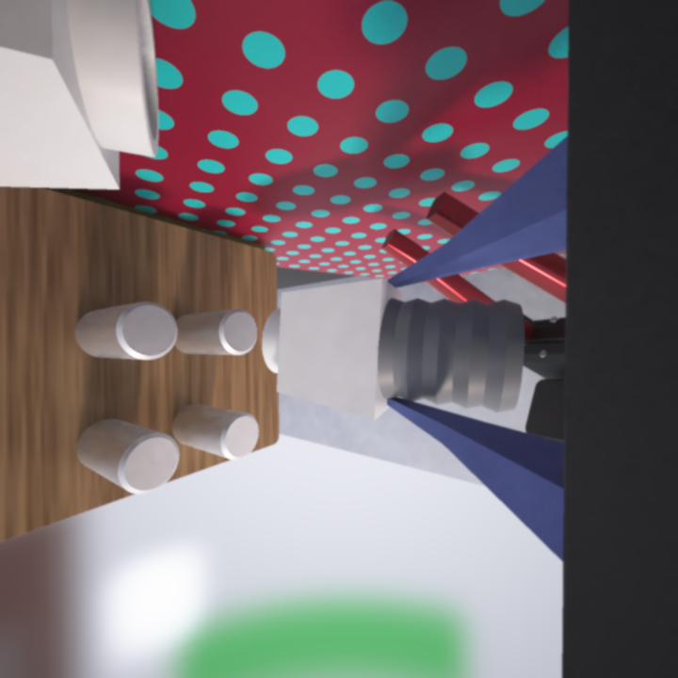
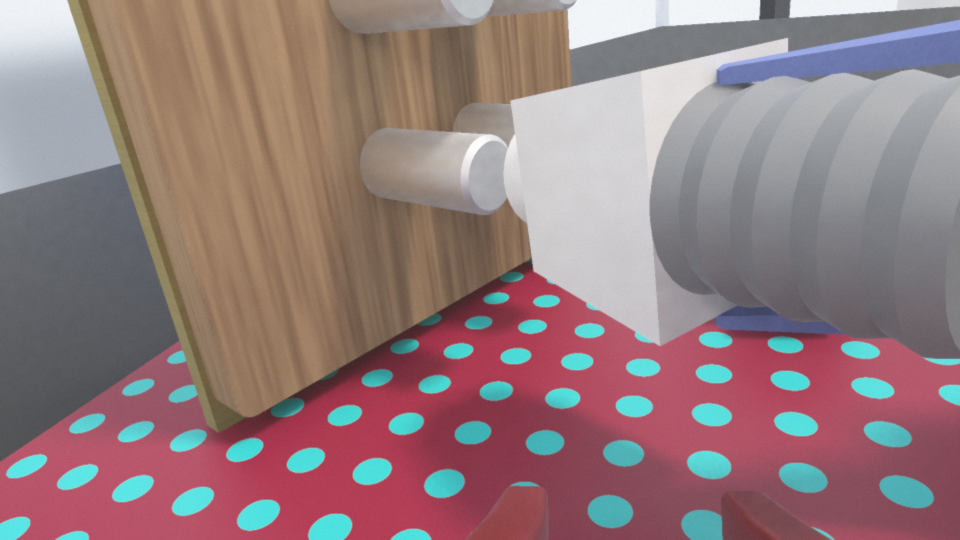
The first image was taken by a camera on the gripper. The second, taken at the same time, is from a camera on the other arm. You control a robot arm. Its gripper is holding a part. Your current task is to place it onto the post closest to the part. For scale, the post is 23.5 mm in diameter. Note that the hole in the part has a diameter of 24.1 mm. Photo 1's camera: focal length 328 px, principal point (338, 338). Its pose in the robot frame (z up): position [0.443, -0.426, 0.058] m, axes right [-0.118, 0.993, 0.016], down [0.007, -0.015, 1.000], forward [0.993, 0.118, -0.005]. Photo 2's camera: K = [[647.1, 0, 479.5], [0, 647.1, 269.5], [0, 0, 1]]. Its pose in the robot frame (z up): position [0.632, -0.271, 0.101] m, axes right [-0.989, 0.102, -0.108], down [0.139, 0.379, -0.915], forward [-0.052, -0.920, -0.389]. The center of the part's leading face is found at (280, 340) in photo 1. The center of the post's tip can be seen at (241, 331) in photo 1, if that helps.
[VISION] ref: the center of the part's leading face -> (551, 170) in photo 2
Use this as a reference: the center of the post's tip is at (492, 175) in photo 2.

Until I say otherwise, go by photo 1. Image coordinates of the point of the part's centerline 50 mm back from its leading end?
(383, 347)

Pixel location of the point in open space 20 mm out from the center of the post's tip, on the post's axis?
(268, 330)

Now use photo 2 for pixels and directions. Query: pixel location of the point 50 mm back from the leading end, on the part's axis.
(711, 188)

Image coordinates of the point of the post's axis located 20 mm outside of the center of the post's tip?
(547, 182)

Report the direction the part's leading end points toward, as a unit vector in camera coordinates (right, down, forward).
[-0.55, -0.20, 0.81]

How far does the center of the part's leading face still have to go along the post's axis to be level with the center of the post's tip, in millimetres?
24 mm

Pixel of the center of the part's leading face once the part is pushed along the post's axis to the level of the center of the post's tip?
(481, 163)

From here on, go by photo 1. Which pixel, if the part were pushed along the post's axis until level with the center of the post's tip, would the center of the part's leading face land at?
(247, 341)

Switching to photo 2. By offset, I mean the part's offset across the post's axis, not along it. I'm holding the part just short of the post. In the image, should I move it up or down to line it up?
down

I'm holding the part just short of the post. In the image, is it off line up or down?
up

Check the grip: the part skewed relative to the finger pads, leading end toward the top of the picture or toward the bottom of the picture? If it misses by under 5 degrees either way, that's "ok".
ok

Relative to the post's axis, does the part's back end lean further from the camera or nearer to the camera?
nearer

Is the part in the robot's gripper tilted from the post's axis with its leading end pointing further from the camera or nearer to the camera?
further

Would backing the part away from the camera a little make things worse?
No

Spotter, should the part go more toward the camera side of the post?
No

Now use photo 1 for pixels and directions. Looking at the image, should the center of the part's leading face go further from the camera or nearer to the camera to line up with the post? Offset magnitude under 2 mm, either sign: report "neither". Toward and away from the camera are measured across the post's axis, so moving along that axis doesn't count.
nearer

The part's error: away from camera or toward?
Away from the camera.
